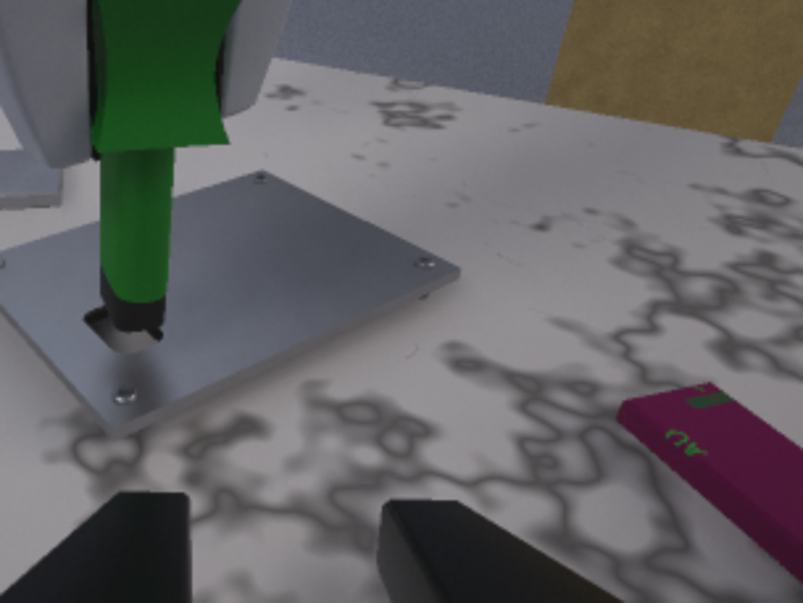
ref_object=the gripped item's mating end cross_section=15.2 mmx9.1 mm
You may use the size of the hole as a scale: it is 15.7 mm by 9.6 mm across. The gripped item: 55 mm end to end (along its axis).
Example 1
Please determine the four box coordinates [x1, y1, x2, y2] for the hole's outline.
[80, 300, 166, 355]

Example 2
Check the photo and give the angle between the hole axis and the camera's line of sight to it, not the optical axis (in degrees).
55

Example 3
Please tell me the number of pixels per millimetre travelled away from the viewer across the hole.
3.0

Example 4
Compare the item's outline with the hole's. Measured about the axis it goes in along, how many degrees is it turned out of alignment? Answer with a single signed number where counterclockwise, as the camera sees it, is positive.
-17 degrees

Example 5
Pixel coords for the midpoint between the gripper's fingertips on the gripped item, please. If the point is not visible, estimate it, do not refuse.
[143, 130]

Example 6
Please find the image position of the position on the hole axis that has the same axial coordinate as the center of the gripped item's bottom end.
[120, 292]

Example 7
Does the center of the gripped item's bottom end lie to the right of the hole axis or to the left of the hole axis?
right

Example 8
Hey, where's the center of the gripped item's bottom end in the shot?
[131, 309]

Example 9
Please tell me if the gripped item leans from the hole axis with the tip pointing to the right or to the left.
left

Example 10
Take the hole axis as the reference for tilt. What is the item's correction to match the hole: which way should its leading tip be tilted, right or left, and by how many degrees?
Right, 4 degrees

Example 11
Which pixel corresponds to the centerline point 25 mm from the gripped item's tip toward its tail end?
[134, 177]

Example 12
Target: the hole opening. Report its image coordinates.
[122, 326]

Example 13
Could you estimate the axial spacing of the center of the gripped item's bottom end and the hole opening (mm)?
7.9

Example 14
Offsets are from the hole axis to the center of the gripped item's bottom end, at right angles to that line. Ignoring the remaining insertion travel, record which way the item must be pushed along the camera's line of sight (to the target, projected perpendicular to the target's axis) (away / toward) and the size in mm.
Away, 6.0 mm

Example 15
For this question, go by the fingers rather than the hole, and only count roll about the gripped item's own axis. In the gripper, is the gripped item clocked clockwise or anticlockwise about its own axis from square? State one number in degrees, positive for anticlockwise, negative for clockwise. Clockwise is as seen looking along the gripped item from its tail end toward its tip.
-17

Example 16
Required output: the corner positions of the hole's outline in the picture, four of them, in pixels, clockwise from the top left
[80, 315], [122, 300], [166, 337], [122, 355]

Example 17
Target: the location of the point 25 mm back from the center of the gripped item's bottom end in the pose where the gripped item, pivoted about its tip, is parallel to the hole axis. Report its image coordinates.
[125, 180]

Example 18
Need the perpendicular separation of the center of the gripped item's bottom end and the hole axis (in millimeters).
6.2
